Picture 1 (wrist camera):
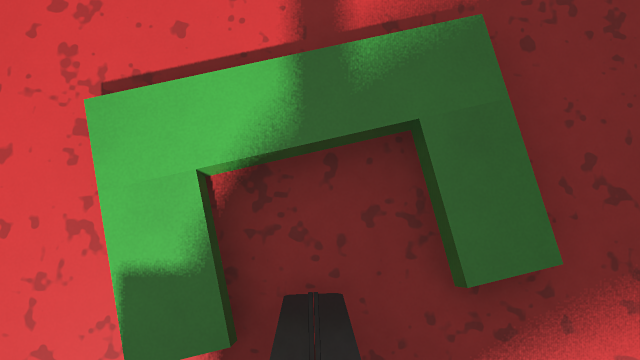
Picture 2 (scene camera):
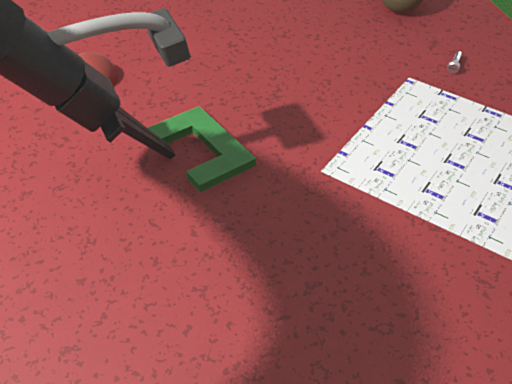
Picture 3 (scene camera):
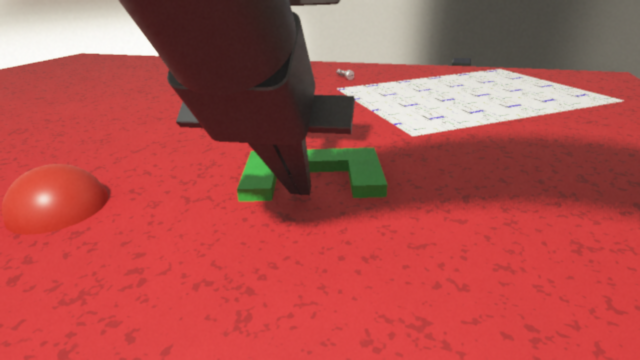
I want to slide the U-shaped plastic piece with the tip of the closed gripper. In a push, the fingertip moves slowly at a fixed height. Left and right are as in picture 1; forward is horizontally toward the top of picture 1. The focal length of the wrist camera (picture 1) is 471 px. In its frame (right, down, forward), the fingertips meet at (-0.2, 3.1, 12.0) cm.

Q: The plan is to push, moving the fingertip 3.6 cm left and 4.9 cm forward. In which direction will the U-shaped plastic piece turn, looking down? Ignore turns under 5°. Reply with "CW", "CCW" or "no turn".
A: CW

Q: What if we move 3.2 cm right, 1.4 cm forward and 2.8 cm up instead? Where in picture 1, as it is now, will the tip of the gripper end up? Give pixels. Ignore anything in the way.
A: (470, 241)

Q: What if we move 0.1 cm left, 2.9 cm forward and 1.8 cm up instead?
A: (310, 175)
